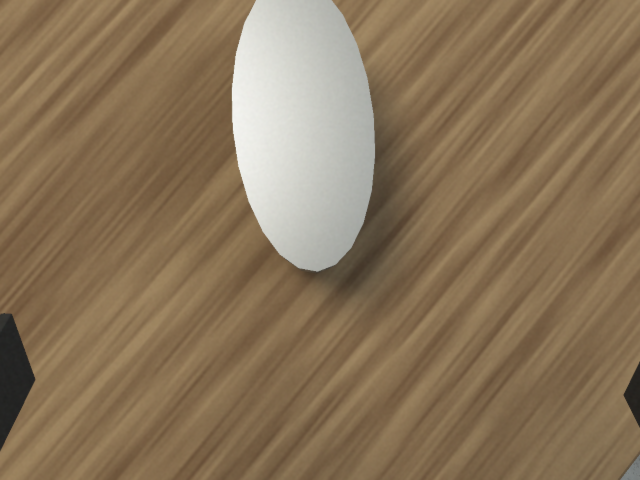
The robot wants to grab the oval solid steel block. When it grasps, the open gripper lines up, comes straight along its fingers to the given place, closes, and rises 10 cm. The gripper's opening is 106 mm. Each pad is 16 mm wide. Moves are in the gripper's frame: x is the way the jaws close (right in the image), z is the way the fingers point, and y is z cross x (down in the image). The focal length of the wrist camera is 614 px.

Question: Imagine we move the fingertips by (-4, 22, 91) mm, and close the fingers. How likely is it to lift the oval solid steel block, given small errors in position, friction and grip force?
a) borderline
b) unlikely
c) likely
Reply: a
